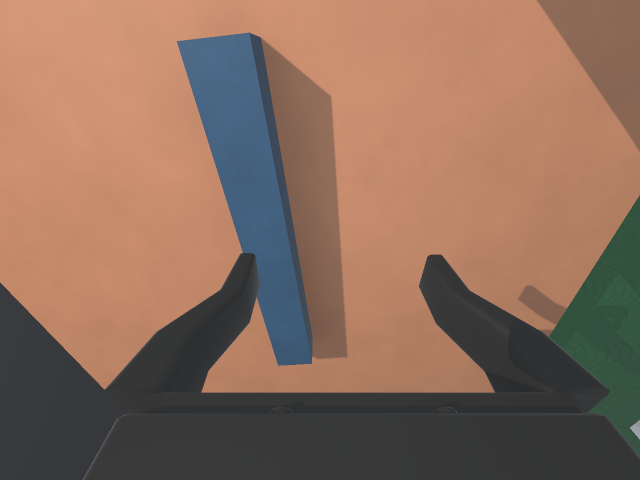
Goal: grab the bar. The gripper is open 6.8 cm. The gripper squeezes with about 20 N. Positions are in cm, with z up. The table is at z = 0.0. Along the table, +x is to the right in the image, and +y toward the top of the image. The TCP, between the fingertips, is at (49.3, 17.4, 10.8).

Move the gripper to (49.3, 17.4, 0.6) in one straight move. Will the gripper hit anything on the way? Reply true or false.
true
